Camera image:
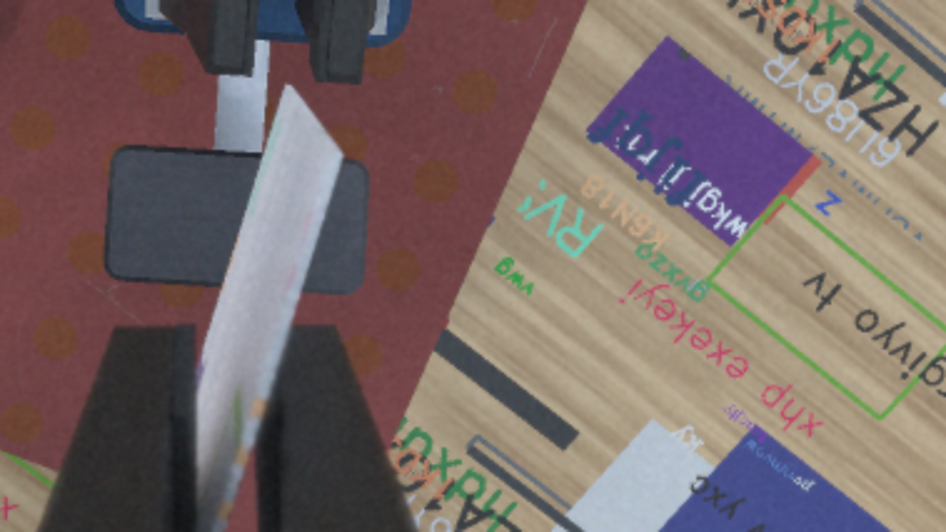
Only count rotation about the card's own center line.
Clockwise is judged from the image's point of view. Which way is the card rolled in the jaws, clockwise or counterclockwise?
clockwise
